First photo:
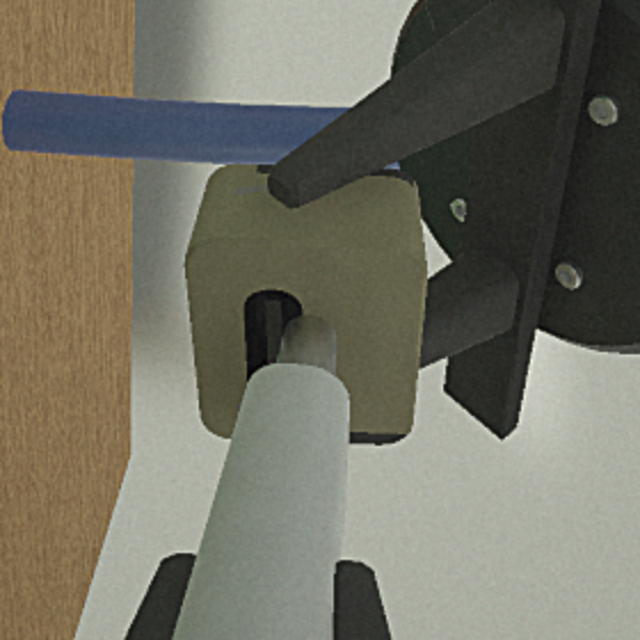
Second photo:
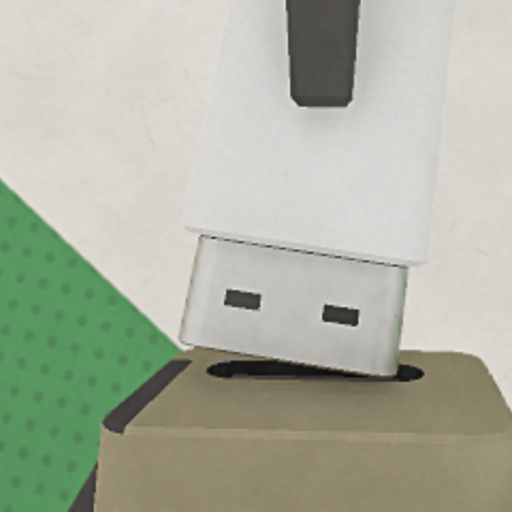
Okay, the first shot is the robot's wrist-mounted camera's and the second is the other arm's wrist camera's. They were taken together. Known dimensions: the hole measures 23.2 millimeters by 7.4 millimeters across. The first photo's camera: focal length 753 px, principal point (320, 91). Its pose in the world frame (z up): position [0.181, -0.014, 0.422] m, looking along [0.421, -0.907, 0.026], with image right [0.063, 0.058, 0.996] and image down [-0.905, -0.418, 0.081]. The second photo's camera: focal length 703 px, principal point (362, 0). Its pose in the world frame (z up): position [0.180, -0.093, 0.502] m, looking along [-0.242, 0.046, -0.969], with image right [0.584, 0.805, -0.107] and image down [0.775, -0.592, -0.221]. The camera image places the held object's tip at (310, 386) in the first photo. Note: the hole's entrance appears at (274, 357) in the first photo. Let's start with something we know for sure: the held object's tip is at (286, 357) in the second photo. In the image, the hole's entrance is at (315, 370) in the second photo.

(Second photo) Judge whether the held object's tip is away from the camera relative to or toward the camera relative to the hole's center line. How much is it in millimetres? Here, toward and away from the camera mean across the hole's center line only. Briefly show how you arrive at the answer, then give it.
The second photo: tip at (286, 357), hole at (315, 370)
The first photo: tip at (310, 386), hole at (274, 357)
Let g be the gap along the axis, d the offset away from the second photo's camera, and s the offset to the right in the second photo
s ≈ -3.0 mm
In the second photo it looks 1.2 mm out along the axis: 0.97 g + 0.24 d = 1.2
In the first photo it looks 5.0 mm across the axis (right is positive): -0.98 d - 0.21 s = 5.0
Solving: g = 2.3 mm, d = -4.5 mm
=> toward, 4.5 mm

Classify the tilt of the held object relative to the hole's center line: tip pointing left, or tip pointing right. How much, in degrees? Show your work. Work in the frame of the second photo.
Tip at (286, 357)
20 mm back along its center line: (318, 158)
If it were straight, that would be at (294, 155)
The difference has a component of 24.8 px right
At about 9.17 px/mm, that's 24.8 / 9.17 = 2.7 mm
Its back end leans asin(2.7 / 20) = 8° that way, so its tip points left
=> left, 8°

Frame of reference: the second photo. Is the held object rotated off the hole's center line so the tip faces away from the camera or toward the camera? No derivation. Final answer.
toward

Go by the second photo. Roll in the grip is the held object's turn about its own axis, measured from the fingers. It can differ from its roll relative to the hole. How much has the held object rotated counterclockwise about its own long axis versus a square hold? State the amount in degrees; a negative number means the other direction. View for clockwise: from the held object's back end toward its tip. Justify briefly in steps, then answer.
Across its tip, its midline runs from (179, 339) to (396, 375)
Square in the fingers, that would run from (179, 339) to (396, 374)
So it's rolled about 0°
=> 0
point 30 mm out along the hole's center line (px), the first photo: (245, 606)
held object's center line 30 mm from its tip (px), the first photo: (265, 624)
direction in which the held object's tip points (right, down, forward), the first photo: [0.12, -0.36, 0.93]
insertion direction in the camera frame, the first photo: [0.04, -0.48, 0.88]
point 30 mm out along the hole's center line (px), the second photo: (322, 90)
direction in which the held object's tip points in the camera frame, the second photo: [-0.14, 0.94, -0.32]
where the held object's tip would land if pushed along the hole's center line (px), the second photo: (285, 382)
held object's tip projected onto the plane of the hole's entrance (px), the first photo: (310, 372)

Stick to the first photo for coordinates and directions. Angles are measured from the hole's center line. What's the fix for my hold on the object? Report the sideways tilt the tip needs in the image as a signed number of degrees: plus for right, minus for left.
-5°

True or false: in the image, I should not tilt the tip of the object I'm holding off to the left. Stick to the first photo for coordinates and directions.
False
